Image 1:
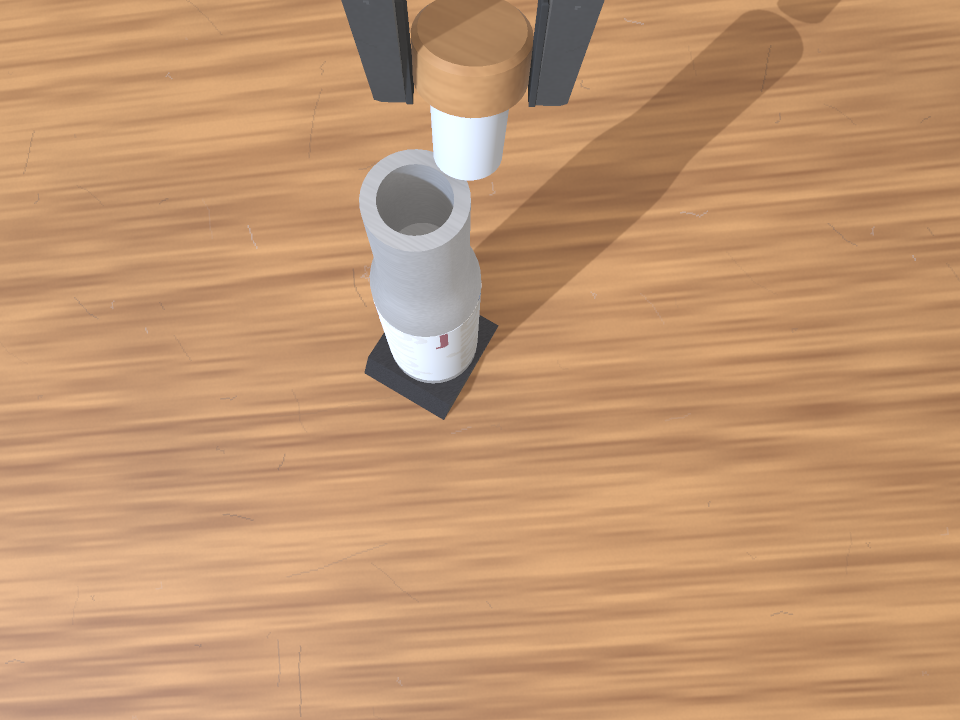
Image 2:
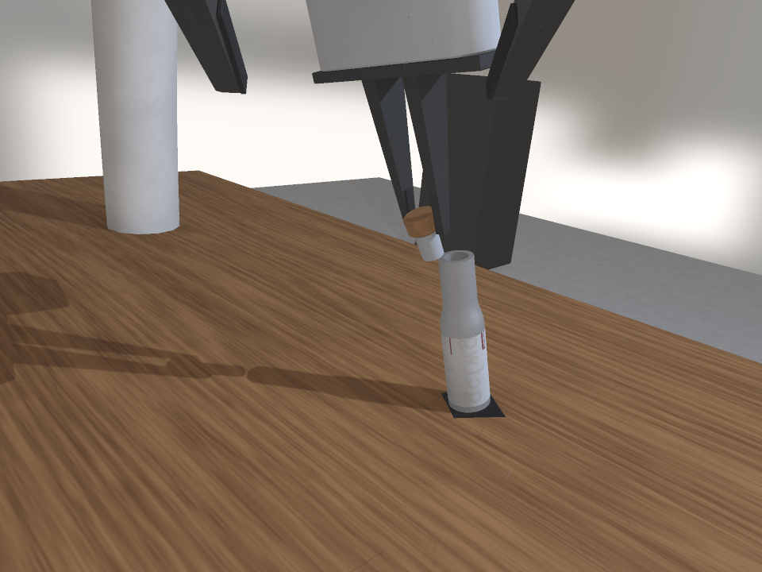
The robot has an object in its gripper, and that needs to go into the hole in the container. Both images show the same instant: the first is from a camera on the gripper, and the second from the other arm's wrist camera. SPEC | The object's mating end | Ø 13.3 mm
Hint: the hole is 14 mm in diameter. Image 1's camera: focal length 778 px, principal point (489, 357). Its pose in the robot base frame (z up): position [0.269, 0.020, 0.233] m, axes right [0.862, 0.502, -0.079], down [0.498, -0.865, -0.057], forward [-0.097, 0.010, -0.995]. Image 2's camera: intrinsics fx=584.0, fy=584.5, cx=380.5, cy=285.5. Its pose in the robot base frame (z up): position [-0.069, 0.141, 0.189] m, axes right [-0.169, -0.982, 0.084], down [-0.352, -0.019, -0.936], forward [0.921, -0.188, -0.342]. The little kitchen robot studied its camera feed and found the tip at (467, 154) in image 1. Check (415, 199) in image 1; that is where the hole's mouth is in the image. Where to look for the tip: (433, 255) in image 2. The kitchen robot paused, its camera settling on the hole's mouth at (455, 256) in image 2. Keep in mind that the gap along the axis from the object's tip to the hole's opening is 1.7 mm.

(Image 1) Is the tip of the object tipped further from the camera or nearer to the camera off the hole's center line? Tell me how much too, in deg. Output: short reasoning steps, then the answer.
If it were straight, the object would be seen about 29° from end-on
It's seen about 43° from end-on
Its tail end leans 43 - 29 = 14° further from the camera, so its tip points nearer to the camera
Final answer: nearer, 14°
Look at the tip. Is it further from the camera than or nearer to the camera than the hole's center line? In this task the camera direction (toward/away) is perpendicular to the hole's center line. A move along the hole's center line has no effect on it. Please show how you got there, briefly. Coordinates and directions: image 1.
Image 1: tip at (467, 154), hole at (415, 199)
Image 2: tip at (433, 255), hole at (455, 256)
Let g be the gap along the axis, d the offset away from image 1's camera, and s the offset to the right in image 1
s ≈ 9.9 mm
In image 1 it looks 6.9 mm out along the axis: 0.44 g + 0.9 d - 0.07 s = 6.9
In image 2 it looks 1.9 mm out along the axis: 0.94 g - 0.26 d + 0.23 s = 1.9
Solving: g = 1.7 mm, d = 7.6 mm
Final answer: further
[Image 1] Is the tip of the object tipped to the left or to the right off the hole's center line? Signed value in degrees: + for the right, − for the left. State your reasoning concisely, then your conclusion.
Tip at (467, 154)
20 mm back along its center line: (471, 64)
If it were straight, that would be at (468, 89)
The difference has a component of 4.4 px to the right
At about 6.37 px/mm, that's 4.4 / 6.37 = 0.7 mm
Its tail end leans asin(0.7 / 20) = 2° that way, so its tip points to the left
Final answer: -2
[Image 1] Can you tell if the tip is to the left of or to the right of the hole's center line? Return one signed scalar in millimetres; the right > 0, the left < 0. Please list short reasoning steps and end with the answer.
Tip at (467, 154), hole at (415, 199)
Gap along the axis ≈ 1.7 mm
Pushed straight in, it lands at (467, 158)
Its miss has a component of 54.8 px to the right
Scale that way ≈ 5.52 px/mm
Offset = 54.8 / 5.52 = 9.9 mm
Final answer: +9.9
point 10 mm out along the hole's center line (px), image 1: (411, 173)
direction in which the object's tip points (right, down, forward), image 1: [-0.05, 0.48, 0.88]
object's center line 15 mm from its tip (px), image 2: (425, 232)
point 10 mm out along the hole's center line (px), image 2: (454, 239)
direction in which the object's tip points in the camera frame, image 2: [0.33, 0.81, 0.49]
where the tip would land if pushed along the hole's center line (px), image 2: (433, 258)
